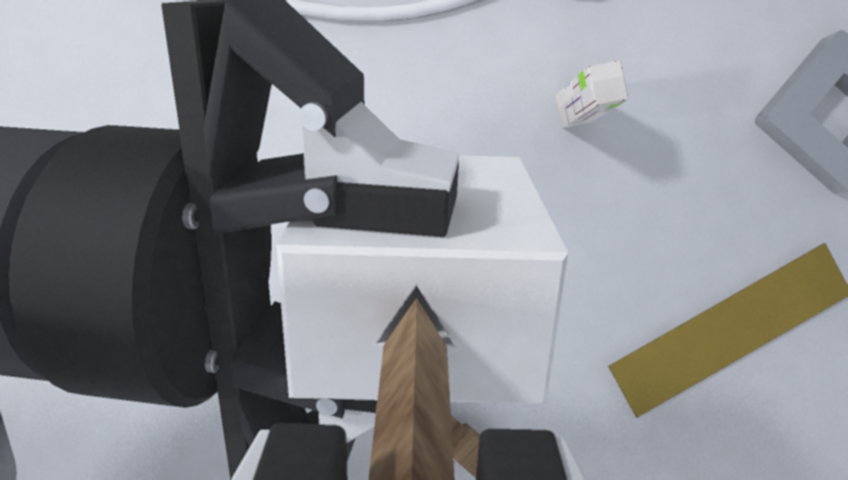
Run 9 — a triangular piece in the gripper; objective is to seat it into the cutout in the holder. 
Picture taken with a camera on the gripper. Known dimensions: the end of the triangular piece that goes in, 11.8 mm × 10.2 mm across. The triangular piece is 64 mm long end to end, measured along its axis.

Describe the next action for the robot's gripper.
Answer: It's lined up and straight, so slide it straight in.
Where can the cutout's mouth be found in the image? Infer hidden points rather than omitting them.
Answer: (415, 325)
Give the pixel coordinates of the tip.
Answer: (415, 330)
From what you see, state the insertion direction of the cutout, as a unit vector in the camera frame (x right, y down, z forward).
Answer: [0.00, -0.41, 0.91]
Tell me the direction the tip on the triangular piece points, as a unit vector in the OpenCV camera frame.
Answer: [0.00, -0.41, 0.91]
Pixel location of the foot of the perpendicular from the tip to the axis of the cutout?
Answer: (415, 330)
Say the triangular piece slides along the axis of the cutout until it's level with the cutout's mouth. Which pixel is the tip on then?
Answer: (415, 325)
